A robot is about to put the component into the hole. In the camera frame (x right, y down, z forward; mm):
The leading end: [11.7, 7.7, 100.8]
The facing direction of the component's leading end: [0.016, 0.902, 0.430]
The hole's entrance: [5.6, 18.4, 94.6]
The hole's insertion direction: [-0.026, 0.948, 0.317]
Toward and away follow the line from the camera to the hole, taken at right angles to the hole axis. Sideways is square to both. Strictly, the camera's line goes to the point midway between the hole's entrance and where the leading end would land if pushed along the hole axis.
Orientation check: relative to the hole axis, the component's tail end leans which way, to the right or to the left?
Left
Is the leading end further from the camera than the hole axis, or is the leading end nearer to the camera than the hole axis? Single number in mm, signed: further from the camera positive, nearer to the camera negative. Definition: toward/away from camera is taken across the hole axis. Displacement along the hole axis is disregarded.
10
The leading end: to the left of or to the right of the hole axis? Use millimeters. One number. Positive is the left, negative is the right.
-5
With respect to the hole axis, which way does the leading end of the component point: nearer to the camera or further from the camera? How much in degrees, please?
Further, 7°
